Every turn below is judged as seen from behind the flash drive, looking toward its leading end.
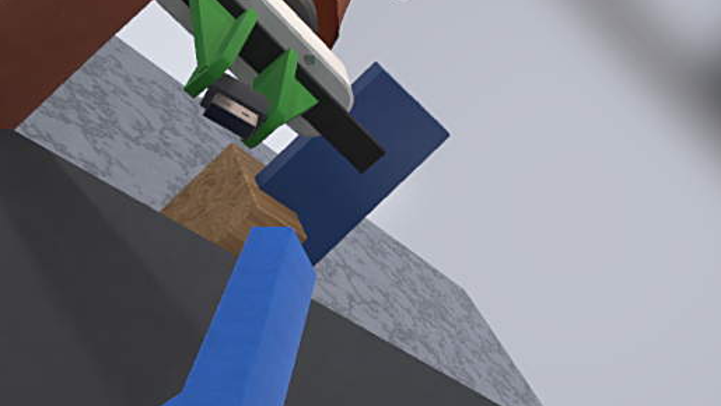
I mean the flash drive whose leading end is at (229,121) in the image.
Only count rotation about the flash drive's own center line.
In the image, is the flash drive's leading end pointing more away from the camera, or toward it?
Toward
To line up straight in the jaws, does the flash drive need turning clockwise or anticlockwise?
Anticlockwise
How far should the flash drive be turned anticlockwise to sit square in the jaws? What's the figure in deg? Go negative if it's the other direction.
14
